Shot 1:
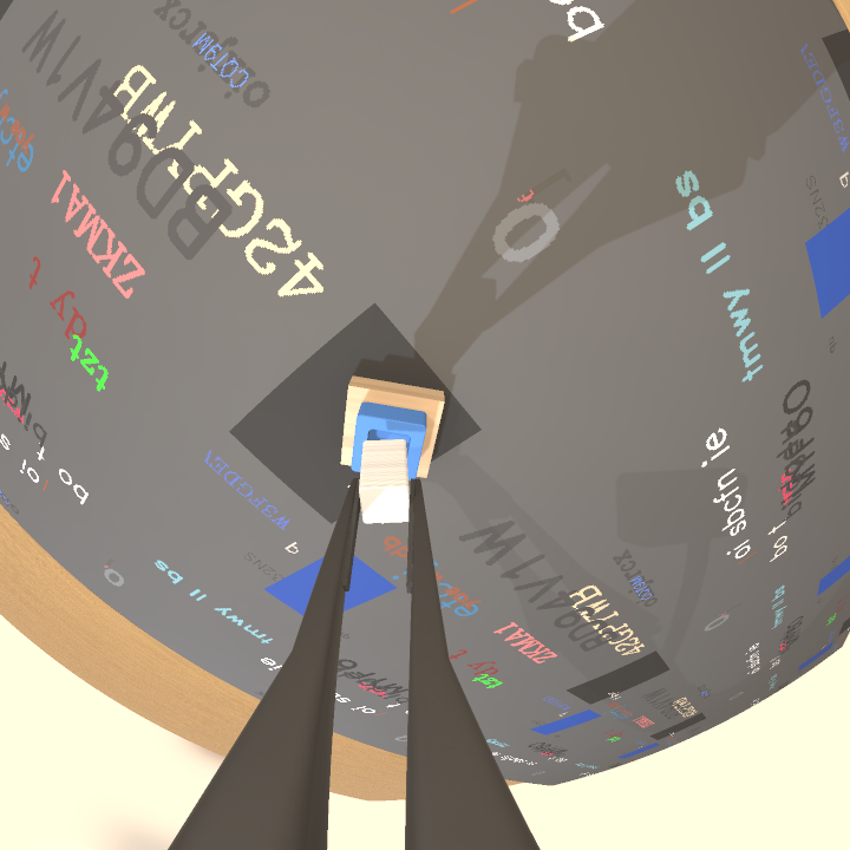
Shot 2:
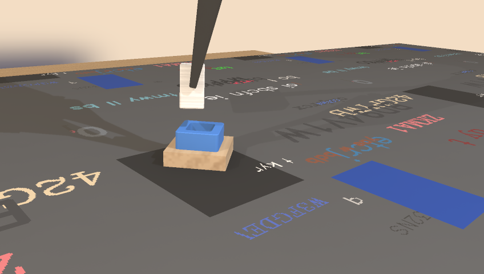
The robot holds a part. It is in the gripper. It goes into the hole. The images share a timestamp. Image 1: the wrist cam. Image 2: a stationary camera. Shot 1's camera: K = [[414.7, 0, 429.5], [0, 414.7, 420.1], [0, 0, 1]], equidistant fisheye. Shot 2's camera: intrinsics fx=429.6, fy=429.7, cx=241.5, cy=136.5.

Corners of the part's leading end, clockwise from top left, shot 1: (364, 441), (404, 439), (405, 471), (367, 473)

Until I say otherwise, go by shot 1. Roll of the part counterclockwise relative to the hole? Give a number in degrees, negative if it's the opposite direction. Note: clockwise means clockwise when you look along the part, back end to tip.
+10.9
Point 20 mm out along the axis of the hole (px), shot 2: (201, 97)
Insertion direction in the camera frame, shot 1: [0.00, -0.49, 0.87]
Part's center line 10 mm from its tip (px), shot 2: (192, 91)
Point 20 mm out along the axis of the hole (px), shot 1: (382, 480)
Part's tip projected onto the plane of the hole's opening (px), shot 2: (191, 126)
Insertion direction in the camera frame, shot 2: [-0.04, 0.95, 0.31]
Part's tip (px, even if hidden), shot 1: (385, 456)

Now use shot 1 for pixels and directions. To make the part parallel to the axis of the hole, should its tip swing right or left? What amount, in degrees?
4.6° right

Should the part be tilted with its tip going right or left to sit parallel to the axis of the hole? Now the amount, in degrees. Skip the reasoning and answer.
4.6° right
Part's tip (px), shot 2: (192, 106)
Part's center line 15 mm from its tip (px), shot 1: (385, 482)
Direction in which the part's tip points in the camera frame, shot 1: [-0.08, -0.49, 0.87]
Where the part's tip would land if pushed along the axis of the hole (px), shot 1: (388, 437)

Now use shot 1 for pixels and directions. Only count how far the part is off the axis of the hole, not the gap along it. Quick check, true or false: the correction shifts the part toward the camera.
False

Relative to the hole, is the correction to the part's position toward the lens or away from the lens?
Away from the lens
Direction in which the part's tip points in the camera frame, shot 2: [-0.04, 0.97, 0.24]
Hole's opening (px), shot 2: (200, 127)
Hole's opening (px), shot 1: (387, 449)
